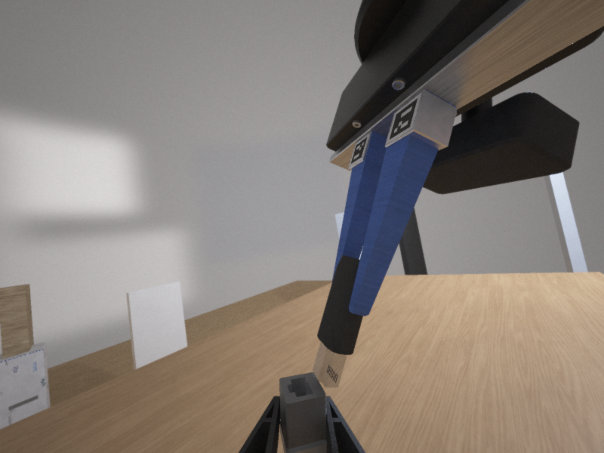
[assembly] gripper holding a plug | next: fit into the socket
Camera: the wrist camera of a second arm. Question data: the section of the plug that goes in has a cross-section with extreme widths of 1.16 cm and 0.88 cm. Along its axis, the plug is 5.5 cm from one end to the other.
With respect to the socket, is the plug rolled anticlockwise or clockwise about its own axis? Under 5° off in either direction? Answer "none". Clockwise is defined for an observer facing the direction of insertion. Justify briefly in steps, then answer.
Across its leading end, its midline runs from [316, 378] to [332, 378]
Matched to the socket, that would run from [315, 377] to [333, 380]
So it's rolled about 10° anticlockwise
Final answer: Anticlockwise

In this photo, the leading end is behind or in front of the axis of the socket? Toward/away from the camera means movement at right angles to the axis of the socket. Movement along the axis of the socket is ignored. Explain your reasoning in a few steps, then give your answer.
Leading end at [324, 378], socket at [301, 386]
Gap along the axis ≈ 1.8 mm
Pushed straight in, it lands at [324, 383]
Its miss has a component of 3.1 px away from the viewer
Scale that way ≈ 1.45 px/mm
Offset = 3.1 / 1.45 = 2.1 mm
Final answer: Behind

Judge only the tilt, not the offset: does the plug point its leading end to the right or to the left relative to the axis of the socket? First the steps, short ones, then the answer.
Leading end at [324, 378]
50 mm back along its center line: [355, 269]
If it were straight, that would be at [320, 264]
The difference has a component of 34.3 px to the right
At about 2.17 px/mm, that's 34.3 / 2.17 = 15.8 mm
Its tail end leans asin(15.8 / 50) = 18° that way, so its leading end points to the left
Final answer: Left

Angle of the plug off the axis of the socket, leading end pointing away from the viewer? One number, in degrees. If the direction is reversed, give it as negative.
-1
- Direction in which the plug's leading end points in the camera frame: [-0.29, 0.95, -0.09]
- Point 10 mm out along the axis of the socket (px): [300, 361]
